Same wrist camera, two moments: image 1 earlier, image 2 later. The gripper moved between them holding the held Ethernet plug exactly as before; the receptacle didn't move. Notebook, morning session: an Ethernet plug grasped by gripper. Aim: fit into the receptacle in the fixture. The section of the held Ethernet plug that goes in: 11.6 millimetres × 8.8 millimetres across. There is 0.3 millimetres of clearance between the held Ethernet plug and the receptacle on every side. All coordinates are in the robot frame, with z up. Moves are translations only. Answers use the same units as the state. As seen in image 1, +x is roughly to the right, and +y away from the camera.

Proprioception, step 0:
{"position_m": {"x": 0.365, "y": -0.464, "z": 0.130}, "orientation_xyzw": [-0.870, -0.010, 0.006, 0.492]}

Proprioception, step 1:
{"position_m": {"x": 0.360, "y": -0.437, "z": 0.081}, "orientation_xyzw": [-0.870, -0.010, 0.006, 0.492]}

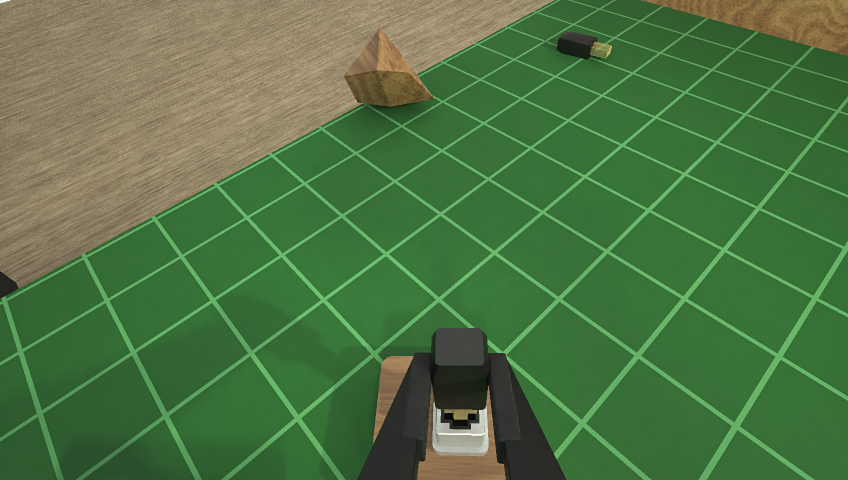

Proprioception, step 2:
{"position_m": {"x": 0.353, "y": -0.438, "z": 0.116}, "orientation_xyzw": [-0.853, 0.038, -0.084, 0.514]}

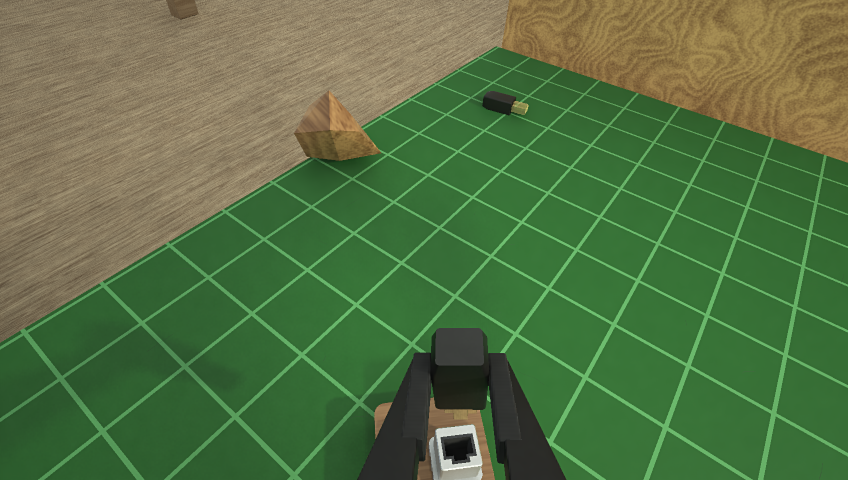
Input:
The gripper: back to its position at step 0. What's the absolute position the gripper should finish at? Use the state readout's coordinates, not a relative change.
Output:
{"x": 0.365, "y": -0.464, "z": 0.130}
